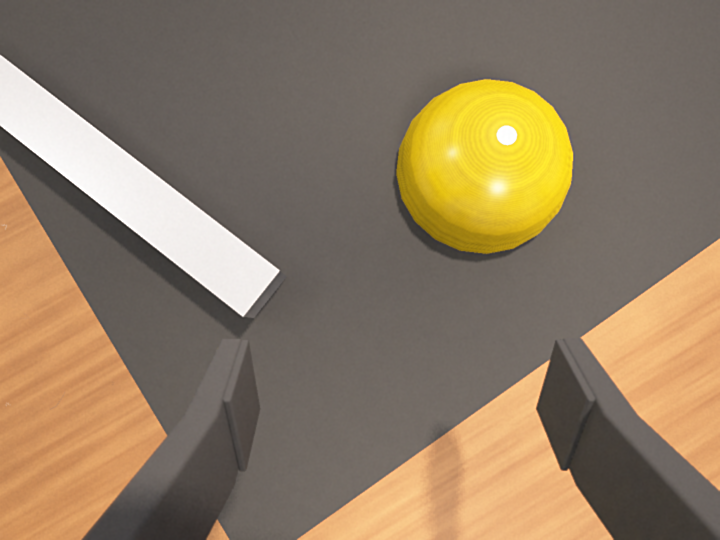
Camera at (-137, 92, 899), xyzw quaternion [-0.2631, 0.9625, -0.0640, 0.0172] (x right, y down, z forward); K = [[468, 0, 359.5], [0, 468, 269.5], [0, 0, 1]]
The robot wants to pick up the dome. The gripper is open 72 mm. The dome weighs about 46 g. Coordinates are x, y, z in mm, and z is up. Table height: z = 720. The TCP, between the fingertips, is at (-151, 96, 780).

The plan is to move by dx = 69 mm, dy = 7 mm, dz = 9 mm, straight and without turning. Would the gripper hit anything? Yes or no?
No

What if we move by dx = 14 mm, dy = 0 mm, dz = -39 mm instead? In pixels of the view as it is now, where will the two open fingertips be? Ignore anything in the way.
(245, 342) and (460, 342)

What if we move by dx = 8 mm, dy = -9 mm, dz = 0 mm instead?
(247, 328) and (533, 328)

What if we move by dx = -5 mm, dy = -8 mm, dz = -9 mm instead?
(293, 356) and (561, 356)
